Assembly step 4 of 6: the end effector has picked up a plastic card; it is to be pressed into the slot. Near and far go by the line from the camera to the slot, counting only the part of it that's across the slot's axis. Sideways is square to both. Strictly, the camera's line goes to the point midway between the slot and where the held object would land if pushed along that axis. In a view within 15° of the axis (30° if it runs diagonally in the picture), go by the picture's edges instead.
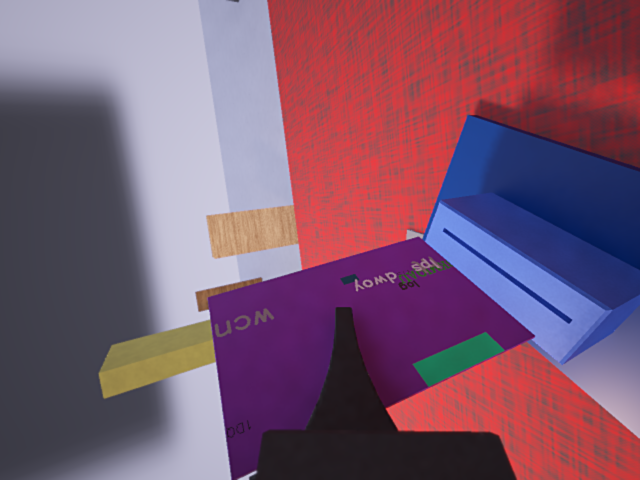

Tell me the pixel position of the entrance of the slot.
(496, 267)
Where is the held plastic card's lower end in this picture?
(466, 277)
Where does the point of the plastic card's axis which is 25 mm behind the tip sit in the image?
(407, 298)
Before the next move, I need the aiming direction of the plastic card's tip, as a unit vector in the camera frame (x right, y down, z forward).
[0.92, -0.23, 0.31]
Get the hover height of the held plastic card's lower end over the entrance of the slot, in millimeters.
16.7
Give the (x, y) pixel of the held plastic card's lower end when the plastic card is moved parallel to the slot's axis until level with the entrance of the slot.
(496, 267)
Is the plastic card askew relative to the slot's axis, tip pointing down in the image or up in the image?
Up
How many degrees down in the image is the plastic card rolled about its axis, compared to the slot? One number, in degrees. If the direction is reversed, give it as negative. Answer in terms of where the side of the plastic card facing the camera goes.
-2
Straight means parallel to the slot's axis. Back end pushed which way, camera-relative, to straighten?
Toward the camera.
